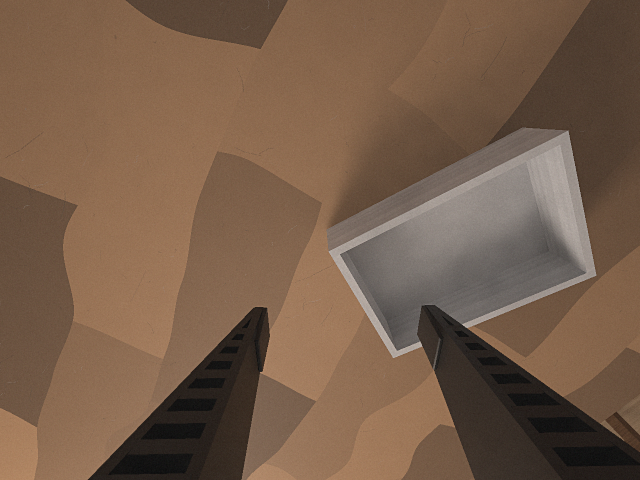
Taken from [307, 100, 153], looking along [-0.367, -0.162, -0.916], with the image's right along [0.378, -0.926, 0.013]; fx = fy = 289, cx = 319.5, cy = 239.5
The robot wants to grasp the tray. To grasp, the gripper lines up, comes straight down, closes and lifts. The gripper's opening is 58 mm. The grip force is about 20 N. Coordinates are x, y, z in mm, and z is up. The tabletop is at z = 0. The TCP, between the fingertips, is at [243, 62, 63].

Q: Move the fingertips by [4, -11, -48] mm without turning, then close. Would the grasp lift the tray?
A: Yes

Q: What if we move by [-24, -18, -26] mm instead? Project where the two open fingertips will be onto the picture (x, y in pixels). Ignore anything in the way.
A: [295, 333] and [408, 332]

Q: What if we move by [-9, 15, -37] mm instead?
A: [246, 278] and [361, 277]

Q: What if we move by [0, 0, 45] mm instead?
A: [240, 444] and [478, 440]
